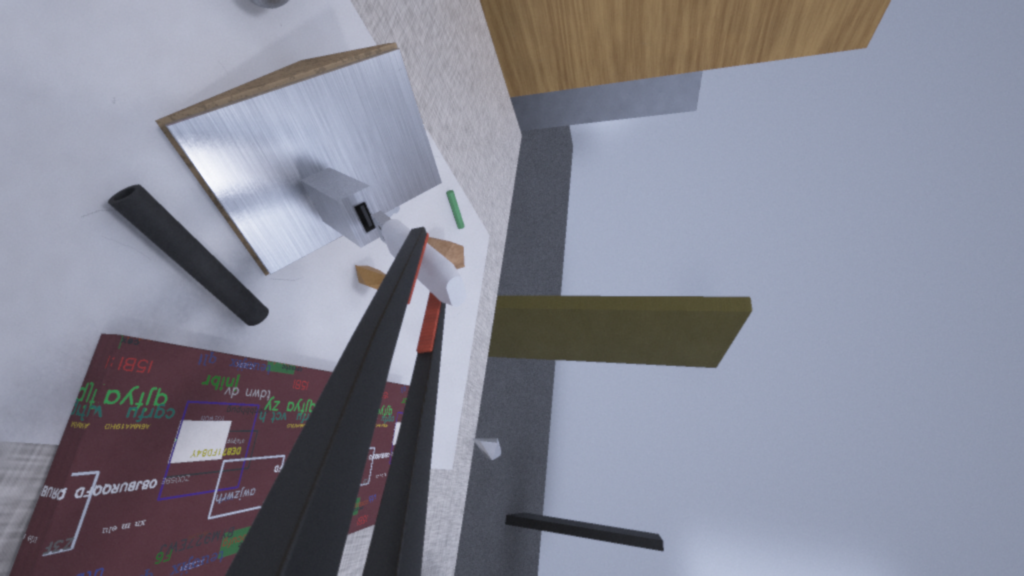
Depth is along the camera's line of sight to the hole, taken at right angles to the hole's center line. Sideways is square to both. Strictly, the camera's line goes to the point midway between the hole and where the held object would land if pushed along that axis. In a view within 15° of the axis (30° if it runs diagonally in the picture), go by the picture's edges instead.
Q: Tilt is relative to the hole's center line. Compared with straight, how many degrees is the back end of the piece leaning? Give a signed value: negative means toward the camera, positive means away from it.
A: +3°
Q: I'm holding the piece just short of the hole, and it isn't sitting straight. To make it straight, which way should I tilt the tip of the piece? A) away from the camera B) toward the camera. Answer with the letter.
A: A
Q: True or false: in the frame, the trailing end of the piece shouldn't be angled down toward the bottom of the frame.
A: True
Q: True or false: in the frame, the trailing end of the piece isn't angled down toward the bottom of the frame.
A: False
